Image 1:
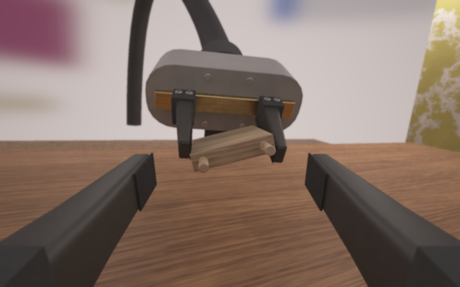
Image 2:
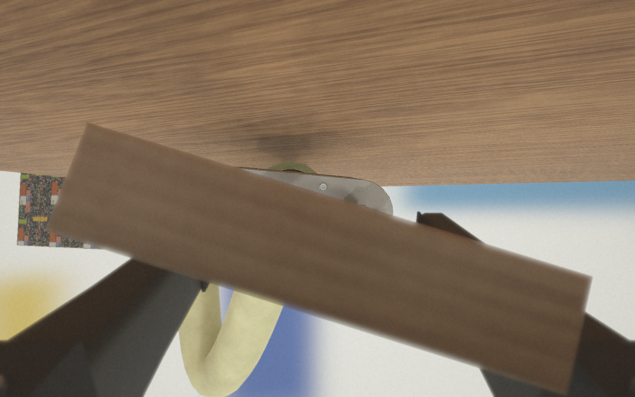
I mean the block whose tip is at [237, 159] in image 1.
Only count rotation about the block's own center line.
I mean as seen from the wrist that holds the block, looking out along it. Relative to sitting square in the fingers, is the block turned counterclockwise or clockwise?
clockwise

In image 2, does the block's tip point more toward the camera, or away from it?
away
